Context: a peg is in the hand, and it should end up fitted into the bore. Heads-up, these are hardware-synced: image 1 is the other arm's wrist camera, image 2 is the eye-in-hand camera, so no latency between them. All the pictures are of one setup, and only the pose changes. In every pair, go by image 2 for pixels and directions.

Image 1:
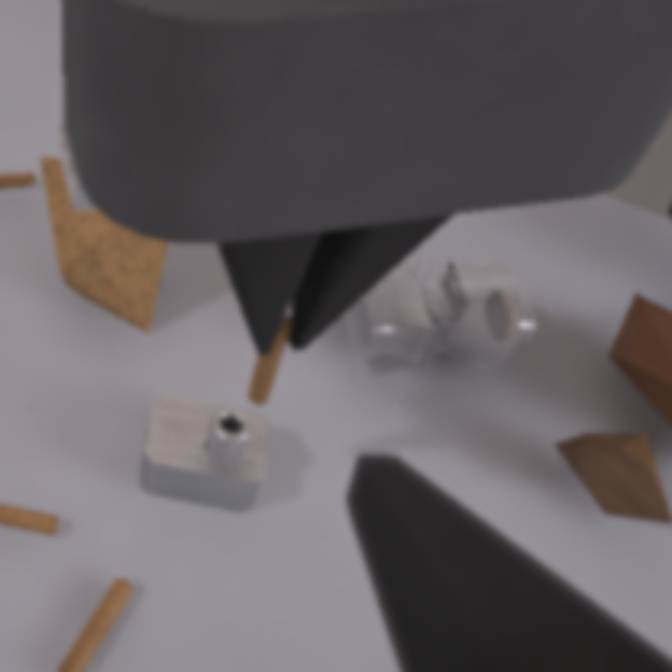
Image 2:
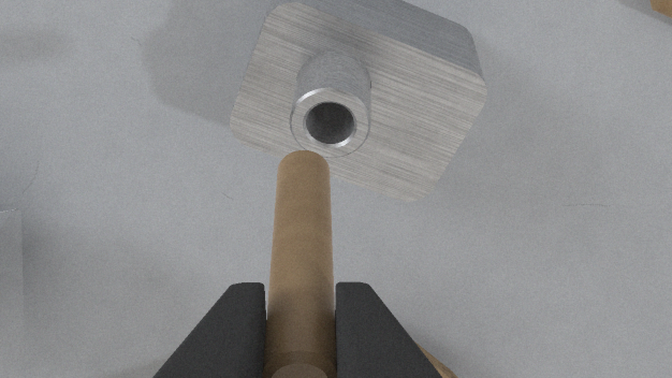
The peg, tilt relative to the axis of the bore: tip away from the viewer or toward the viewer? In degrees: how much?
1.1° away
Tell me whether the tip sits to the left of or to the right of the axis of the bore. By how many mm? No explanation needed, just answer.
3 mm left
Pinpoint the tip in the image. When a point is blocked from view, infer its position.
(303, 168)

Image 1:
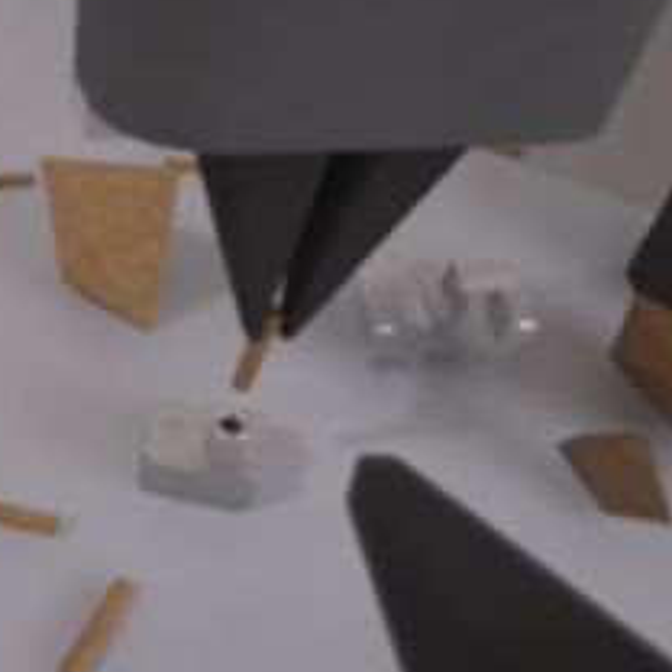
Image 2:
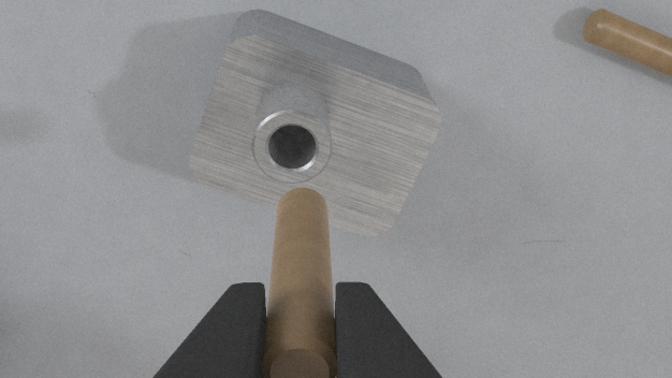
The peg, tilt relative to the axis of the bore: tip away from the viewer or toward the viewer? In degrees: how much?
3.6° away
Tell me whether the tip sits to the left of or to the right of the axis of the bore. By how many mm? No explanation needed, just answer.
1 mm right
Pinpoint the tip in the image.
(302, 208)
